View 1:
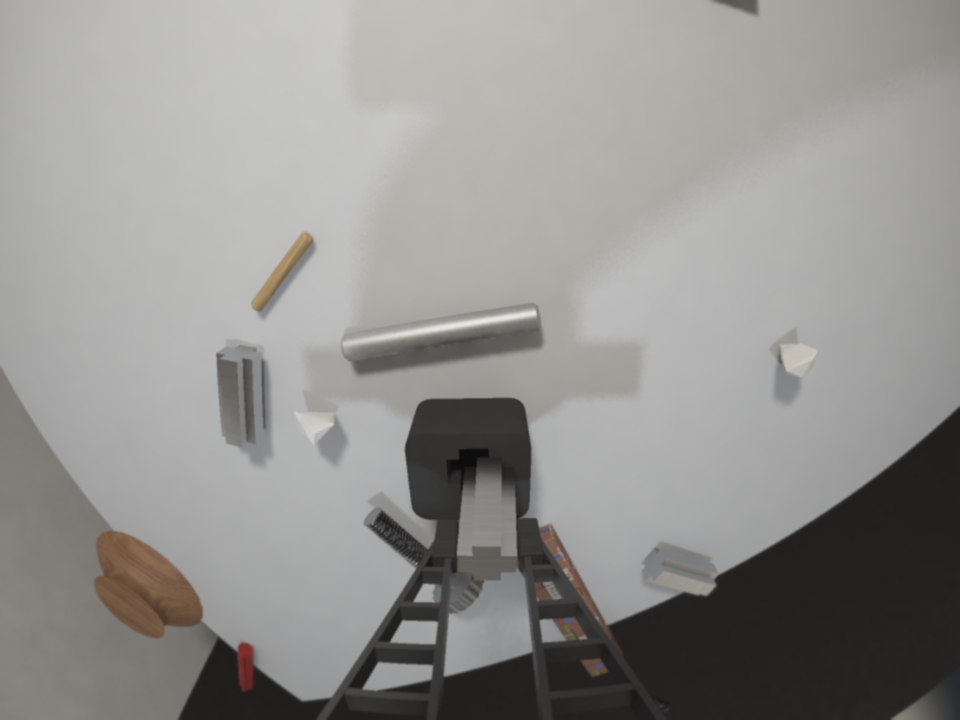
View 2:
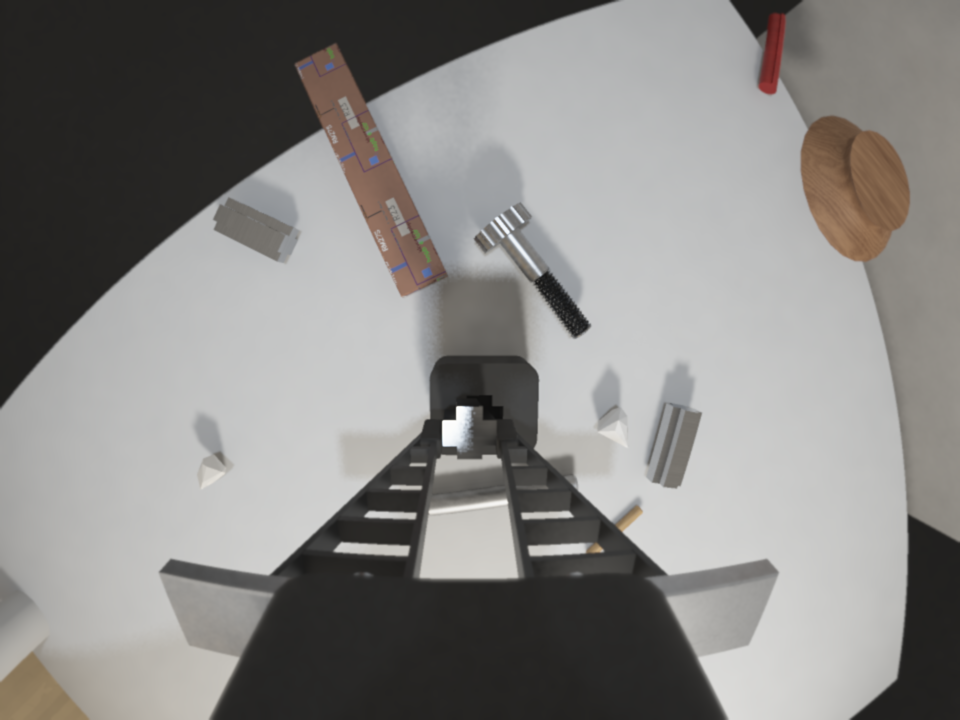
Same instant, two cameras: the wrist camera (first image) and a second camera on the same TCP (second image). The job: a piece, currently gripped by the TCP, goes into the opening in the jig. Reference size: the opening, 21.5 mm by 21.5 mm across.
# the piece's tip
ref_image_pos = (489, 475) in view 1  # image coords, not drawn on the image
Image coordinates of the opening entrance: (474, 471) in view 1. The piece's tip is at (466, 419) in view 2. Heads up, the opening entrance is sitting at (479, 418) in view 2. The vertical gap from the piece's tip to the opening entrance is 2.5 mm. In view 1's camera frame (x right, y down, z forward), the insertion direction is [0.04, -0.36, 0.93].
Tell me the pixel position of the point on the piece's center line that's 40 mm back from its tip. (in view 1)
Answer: (487, 557)
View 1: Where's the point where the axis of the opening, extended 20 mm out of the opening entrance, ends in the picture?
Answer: (472, 503)
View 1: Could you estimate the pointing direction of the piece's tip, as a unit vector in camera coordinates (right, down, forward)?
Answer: [0.05, -0.48, 0.87]
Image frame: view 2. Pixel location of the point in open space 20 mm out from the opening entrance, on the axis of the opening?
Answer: (481, 430)
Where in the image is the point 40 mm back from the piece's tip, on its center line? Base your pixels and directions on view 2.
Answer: (469, 432)
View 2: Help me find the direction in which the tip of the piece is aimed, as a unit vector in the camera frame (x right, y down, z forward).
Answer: [-0.04, 0.00, 1.00]
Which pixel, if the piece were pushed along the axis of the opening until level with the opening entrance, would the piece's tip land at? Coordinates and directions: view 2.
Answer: (466, 418)
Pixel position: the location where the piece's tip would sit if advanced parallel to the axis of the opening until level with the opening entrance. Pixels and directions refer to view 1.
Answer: (489, 472)
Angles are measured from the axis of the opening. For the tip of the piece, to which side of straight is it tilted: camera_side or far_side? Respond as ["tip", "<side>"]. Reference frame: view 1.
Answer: ["tip", "camera_side"]
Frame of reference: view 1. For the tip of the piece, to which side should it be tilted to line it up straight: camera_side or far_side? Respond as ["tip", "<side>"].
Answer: ["tip", "far_side"]
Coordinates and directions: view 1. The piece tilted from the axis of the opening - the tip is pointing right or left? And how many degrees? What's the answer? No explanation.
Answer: right, 0.9 degrees
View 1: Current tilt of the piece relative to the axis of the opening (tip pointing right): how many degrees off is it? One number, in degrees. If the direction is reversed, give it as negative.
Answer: +0.9
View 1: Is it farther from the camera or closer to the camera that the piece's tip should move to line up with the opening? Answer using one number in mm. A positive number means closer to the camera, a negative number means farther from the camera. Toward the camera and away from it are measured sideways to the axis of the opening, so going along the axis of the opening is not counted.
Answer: 0.0
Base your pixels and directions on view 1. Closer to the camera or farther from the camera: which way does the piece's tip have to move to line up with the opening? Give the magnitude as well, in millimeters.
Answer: 0.0 mm
